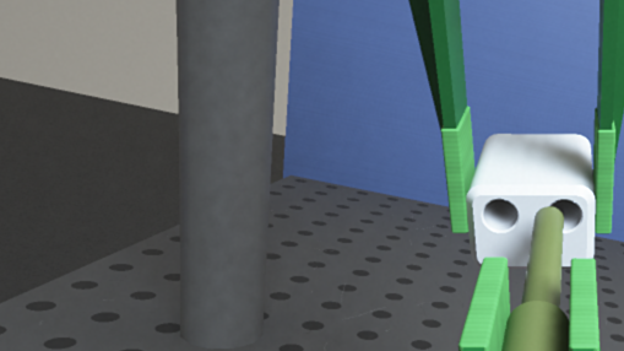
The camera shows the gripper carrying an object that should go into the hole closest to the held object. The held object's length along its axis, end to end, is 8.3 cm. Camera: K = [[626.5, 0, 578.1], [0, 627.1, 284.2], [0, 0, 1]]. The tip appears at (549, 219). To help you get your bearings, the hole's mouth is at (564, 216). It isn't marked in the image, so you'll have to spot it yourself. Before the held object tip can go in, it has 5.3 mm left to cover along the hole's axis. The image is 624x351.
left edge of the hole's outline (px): (547, 215)
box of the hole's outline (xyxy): [547, 200, 581, 231]
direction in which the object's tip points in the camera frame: [0.00, -0.49, 0.87]
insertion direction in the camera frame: [-0.01, -0.53, 0.85]
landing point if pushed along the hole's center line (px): (549, 211)
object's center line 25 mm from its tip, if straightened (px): (546, 258)

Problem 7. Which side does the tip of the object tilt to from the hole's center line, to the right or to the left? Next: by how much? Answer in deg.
1° right

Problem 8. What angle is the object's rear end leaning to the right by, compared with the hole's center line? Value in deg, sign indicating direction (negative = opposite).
-1

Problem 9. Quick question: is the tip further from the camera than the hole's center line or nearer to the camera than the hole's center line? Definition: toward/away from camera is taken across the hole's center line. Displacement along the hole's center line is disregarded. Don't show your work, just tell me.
nearer

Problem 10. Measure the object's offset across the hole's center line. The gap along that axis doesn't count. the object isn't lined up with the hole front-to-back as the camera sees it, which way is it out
forward, toward the camera

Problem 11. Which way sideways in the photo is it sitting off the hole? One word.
left

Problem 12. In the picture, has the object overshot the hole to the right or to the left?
It has overshot to the left.

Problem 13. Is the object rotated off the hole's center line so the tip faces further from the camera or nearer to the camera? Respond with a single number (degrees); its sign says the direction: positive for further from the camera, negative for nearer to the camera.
2

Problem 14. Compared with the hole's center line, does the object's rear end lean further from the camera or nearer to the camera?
nearer
